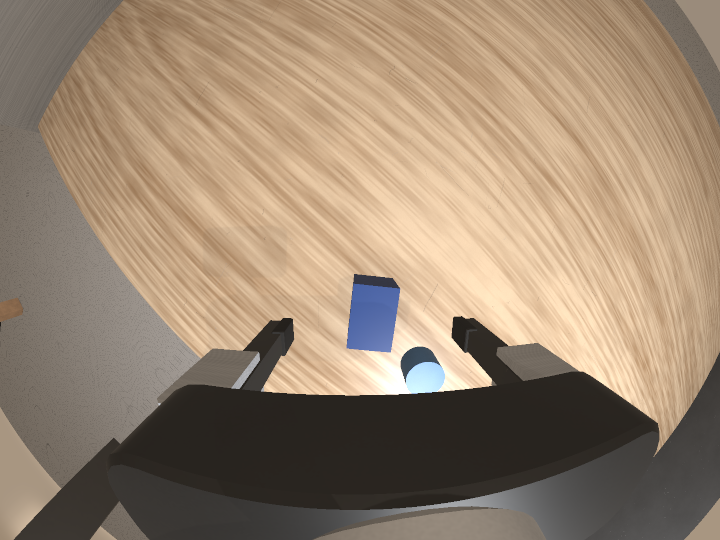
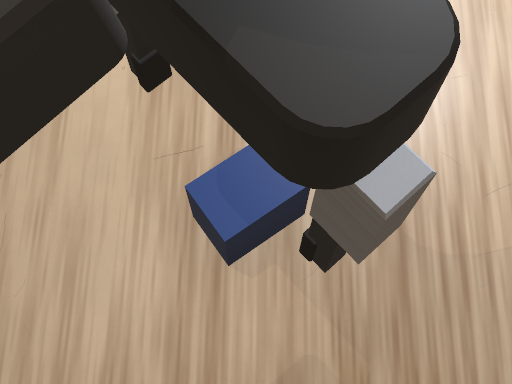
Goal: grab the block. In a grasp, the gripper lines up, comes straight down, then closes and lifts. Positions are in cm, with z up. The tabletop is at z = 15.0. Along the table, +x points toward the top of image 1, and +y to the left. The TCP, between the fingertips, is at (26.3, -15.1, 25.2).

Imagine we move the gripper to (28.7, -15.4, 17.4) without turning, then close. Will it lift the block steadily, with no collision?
No

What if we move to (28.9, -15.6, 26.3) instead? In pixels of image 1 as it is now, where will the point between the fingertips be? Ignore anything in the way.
(384, 292)

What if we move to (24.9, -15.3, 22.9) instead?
(374, 338)

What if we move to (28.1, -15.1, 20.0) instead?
(370, 285)

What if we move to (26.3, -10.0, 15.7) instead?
(313, 294)

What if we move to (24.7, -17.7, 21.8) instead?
(406, 334)

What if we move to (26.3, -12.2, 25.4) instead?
(325, 331)

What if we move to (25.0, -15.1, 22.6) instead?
(371, 334)
